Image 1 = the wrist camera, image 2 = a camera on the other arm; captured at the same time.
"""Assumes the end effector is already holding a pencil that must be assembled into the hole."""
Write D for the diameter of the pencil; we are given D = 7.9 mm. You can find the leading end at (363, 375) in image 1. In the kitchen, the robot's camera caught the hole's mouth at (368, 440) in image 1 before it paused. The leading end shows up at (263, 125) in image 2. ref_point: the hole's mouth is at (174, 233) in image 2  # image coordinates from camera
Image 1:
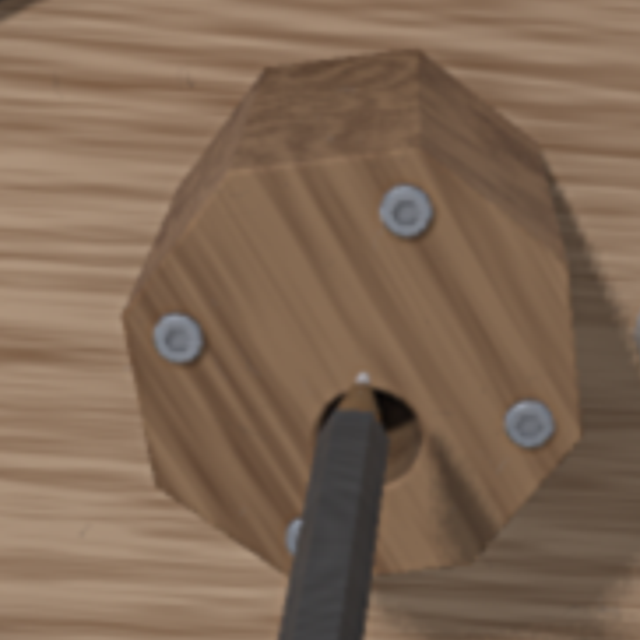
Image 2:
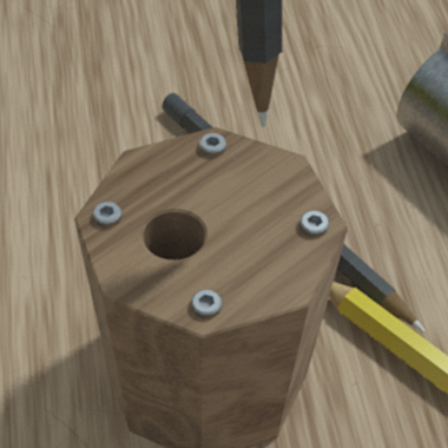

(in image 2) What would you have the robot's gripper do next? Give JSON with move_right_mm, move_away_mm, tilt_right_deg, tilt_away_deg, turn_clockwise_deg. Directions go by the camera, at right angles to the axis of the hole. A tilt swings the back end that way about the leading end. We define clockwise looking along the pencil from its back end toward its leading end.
{"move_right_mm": -17.8, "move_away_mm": -4.4, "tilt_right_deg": 7, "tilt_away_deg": -1, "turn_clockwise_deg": 0}
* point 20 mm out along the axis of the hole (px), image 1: (365, 500)
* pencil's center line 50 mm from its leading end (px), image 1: (325, 610)
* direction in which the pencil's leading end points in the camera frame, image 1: [0.05, -0.53, 0.84]
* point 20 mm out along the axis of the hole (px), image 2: (171, 164)
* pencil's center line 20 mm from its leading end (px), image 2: (259, 25)
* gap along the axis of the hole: 25.8 mm
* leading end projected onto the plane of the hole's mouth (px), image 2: (253, 220)
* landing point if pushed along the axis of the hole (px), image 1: (368, 306)
